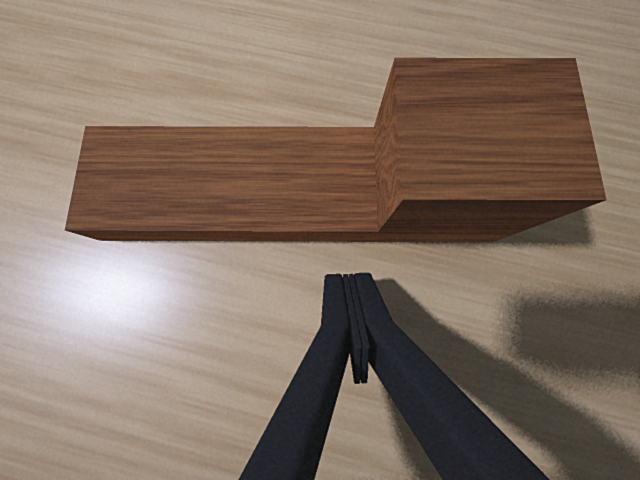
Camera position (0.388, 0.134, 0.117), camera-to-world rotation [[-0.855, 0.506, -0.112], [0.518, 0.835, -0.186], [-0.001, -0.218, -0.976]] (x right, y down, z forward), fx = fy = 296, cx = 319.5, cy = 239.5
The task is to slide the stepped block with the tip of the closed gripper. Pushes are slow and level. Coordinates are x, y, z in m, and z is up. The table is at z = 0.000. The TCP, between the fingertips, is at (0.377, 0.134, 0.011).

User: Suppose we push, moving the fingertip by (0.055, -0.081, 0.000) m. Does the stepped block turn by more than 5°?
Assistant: Yes

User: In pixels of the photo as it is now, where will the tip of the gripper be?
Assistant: (114, 181)

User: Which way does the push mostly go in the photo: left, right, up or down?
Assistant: left

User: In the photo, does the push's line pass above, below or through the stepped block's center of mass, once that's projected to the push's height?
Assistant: Below it

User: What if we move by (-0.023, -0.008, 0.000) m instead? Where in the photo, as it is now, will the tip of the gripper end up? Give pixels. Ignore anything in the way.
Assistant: (389, 237)
